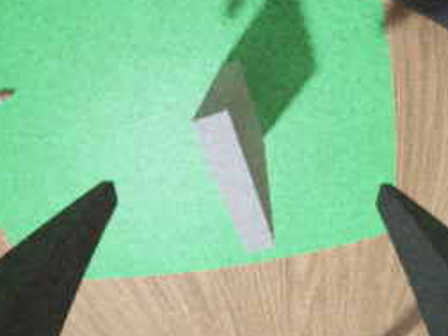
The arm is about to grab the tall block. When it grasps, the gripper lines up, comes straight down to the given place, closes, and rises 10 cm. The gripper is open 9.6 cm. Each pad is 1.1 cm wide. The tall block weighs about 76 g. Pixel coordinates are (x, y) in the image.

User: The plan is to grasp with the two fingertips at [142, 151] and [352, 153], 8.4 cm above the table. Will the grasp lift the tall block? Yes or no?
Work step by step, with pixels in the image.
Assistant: Way in: clear.
The fingers overlap it by 2.9 cm from their tips.
Width at the pads: 1.7 cm
Once gripped, the pads press on it head-on.
Weight: about 76 g
Center of mass: [241, 133], 0.3 cm horizontally from the middle of where it's gripped
The pads can hold that.
Answer: Yes
